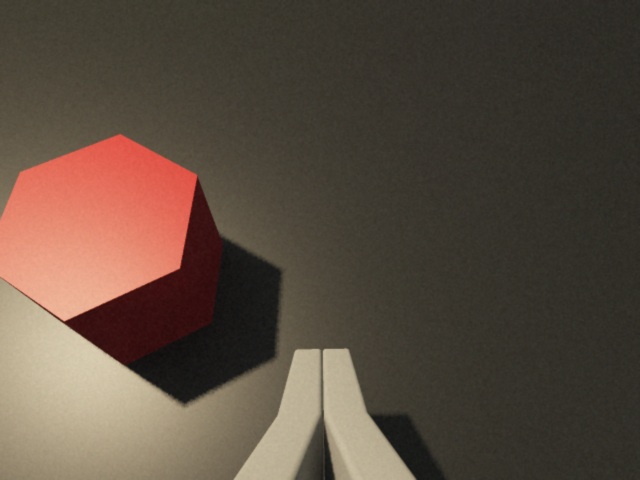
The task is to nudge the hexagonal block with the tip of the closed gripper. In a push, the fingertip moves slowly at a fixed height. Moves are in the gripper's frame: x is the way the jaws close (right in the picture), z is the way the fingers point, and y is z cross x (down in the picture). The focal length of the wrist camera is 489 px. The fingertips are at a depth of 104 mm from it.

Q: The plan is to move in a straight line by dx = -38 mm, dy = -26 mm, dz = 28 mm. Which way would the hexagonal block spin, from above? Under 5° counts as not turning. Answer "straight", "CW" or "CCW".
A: CCW

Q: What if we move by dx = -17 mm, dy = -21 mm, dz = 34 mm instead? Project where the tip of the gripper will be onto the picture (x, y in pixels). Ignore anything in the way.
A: (257, 240)
